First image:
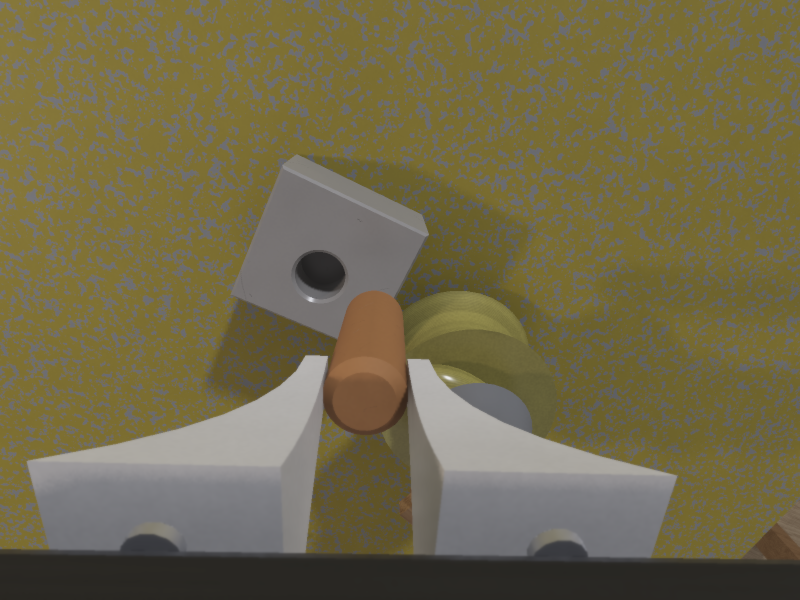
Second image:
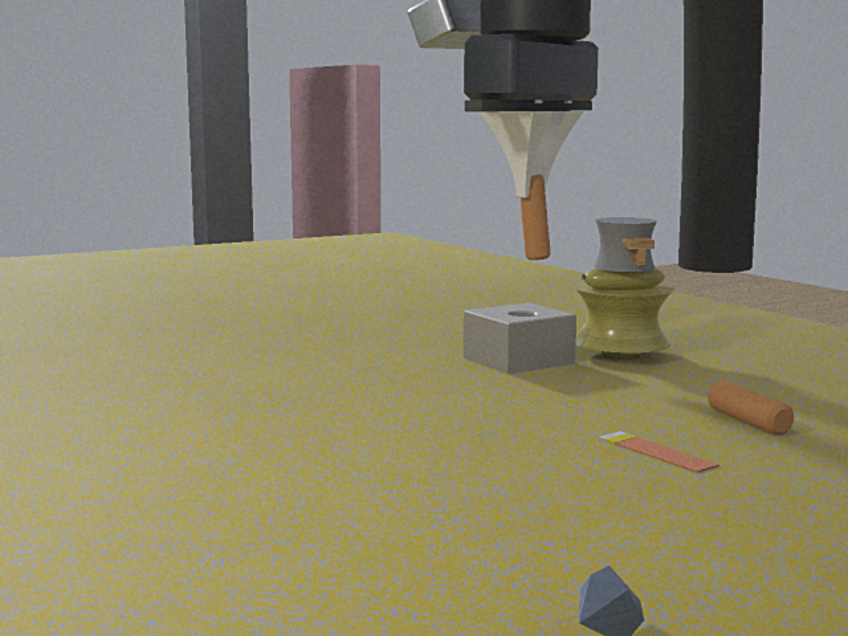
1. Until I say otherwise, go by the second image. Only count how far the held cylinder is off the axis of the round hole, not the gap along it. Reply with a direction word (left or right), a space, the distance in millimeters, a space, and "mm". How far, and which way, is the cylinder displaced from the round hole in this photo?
right 8.3 mm

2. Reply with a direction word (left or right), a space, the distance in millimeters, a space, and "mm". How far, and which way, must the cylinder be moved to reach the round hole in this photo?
left 8.3 mm

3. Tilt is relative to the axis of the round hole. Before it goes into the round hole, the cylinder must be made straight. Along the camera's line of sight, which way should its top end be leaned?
Toward the camera

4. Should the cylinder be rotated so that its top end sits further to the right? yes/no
yes

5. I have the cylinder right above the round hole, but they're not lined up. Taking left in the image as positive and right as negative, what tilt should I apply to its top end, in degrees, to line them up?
-6.4°

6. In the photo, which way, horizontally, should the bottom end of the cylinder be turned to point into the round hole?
Left

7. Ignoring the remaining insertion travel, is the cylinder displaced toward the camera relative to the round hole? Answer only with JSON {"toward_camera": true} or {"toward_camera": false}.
{"toward_camera": false}
